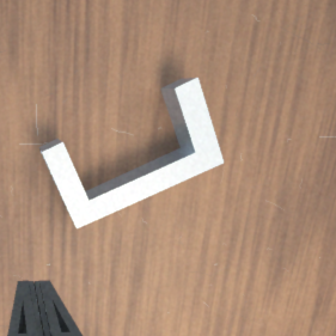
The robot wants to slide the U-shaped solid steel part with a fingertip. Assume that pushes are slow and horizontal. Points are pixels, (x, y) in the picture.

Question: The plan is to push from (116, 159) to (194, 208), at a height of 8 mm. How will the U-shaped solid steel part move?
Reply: It slides, and turns counterclockwise by about 30° (seen from above).
